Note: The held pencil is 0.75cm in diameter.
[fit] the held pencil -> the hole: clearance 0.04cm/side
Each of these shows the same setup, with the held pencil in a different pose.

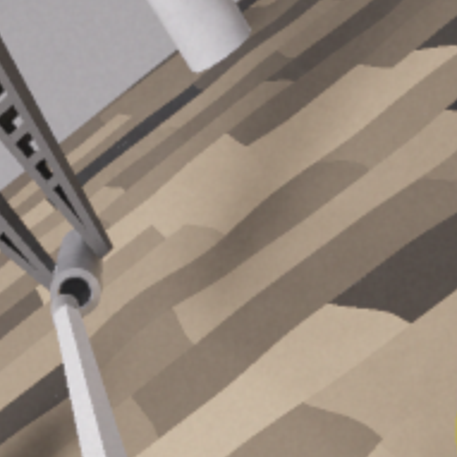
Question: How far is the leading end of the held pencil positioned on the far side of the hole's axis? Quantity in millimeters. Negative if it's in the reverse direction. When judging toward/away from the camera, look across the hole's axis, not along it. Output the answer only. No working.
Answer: +3
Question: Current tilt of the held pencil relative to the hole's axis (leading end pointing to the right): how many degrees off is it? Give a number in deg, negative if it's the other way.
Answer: -5
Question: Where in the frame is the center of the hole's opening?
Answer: (75, 293)

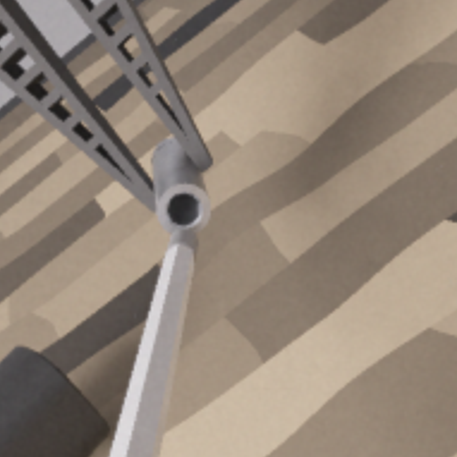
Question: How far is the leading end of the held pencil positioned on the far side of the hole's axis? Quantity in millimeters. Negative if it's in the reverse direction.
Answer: +8
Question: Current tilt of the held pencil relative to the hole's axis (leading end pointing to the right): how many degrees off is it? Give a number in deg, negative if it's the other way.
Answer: +7
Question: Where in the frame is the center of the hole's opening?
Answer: (184, 210)

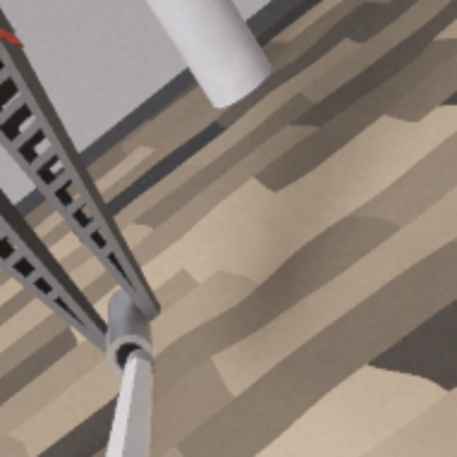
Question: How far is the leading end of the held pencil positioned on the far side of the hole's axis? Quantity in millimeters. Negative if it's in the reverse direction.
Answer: -3
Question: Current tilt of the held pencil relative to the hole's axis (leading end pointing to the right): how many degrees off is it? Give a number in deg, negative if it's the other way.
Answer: +2
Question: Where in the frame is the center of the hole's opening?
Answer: (130, 357)

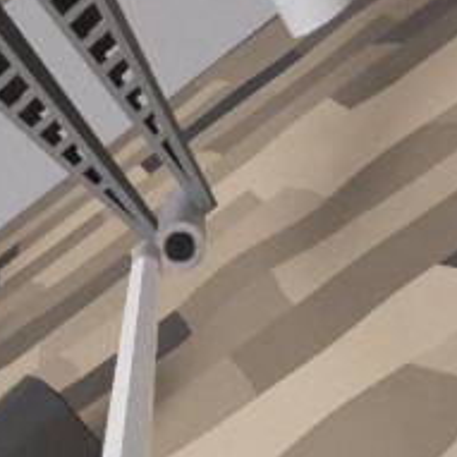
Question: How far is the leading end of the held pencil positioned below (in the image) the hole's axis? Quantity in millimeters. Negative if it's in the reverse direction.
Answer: 0
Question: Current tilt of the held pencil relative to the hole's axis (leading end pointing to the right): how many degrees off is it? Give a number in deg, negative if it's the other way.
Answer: -2
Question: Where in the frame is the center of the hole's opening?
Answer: (180, 247)

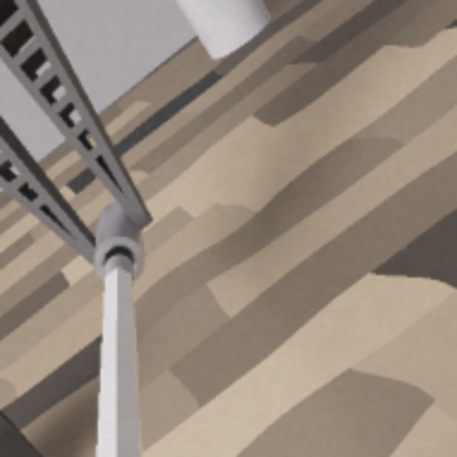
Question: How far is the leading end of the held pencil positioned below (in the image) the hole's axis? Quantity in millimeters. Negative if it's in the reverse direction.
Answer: 0
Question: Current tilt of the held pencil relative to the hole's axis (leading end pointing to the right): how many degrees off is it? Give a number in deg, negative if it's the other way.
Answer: 0
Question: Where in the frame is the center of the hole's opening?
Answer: (119, 262)

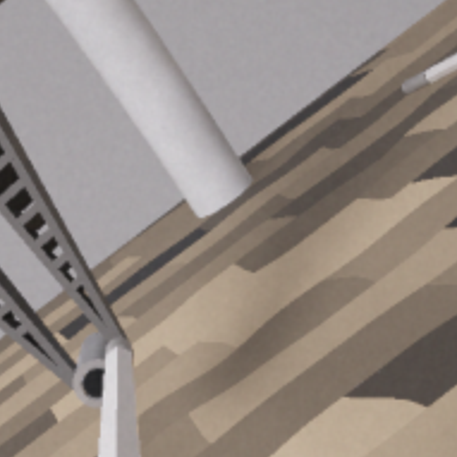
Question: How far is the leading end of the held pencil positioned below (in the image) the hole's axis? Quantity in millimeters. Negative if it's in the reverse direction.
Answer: -9
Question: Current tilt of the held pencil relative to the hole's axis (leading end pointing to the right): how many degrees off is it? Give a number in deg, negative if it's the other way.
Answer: 0
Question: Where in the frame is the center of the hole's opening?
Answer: (97, 383)
